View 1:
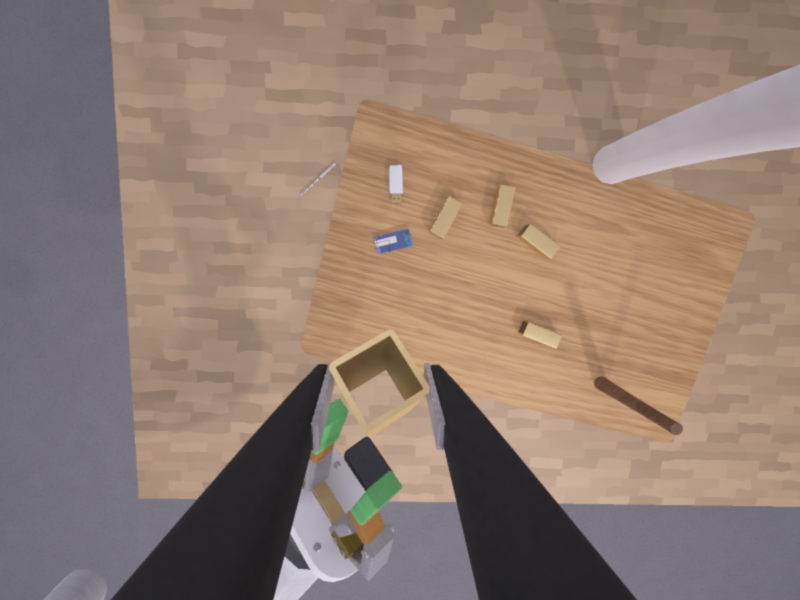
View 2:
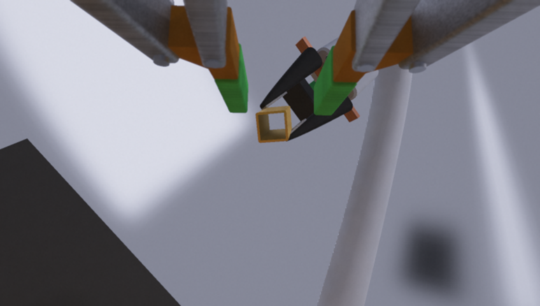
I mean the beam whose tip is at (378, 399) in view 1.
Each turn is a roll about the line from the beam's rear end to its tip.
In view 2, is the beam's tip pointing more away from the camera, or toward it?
toward

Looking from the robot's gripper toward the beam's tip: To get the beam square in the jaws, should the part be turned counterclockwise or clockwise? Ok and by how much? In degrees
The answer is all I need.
clockwise, 31.5 deg

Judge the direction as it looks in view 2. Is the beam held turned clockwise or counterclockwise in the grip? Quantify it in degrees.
clockwise, 31.5 deg

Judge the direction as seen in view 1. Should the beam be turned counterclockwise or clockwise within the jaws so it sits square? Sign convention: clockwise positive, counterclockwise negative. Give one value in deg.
31.5
